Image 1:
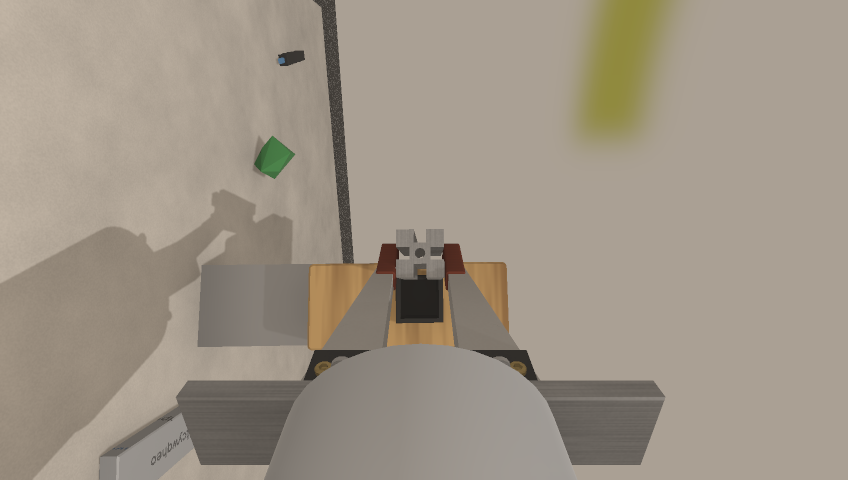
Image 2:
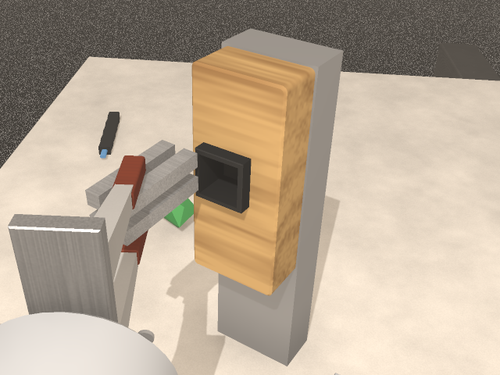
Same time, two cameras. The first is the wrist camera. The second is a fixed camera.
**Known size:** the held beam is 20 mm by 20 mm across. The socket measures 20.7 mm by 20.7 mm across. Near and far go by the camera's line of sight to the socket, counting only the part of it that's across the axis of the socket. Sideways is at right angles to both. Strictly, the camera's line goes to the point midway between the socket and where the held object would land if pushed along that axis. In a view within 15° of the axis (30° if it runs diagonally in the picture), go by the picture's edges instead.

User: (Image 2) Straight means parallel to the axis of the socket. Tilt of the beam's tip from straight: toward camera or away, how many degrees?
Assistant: Toward, 3°

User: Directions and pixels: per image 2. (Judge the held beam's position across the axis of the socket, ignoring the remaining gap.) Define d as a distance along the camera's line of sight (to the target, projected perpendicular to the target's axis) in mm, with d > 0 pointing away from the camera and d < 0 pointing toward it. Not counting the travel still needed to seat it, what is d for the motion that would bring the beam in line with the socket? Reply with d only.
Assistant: -12.9

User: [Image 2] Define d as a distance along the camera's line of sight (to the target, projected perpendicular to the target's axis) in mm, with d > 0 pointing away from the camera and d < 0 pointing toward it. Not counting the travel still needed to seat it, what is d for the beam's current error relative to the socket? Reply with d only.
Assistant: 12.9

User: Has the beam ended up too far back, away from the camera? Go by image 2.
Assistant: Yes

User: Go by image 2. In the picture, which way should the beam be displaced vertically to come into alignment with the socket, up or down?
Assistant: Down

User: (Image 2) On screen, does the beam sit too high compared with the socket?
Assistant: Yes

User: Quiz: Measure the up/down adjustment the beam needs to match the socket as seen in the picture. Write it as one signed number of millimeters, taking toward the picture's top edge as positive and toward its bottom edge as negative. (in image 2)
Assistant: -15.8 mm
